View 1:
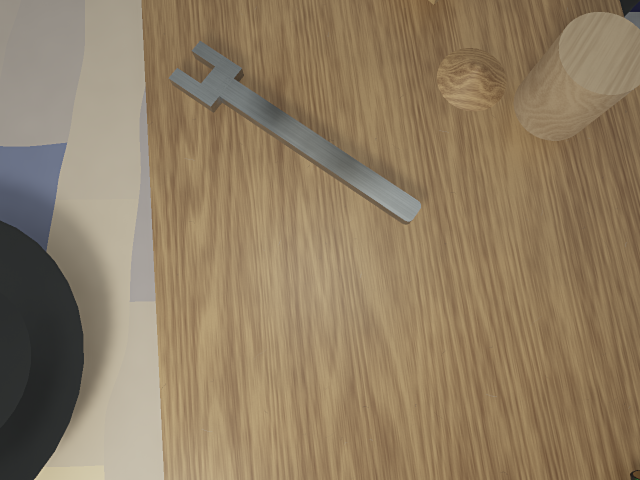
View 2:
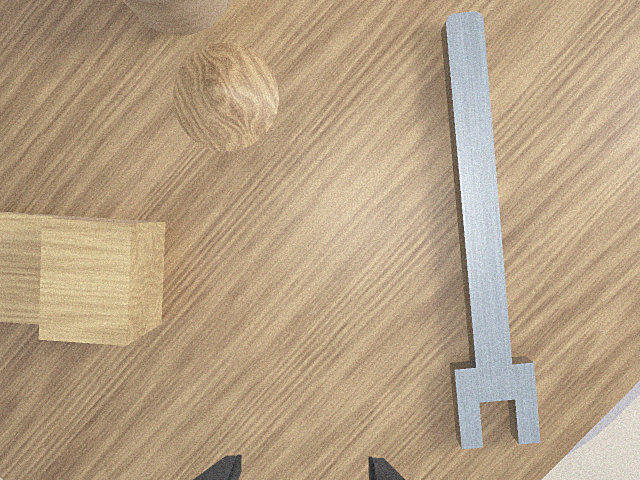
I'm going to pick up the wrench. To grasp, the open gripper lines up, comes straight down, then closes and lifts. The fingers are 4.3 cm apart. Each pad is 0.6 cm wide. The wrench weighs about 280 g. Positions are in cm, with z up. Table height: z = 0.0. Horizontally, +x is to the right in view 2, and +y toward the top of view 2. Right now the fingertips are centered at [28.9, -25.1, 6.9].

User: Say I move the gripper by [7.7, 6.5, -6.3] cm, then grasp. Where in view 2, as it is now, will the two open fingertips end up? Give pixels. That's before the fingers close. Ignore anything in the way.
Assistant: [433, 255] and [527, 255]

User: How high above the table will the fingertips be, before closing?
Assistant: 0.6 cm

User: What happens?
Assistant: It's held firmly, and lifts cleanly.
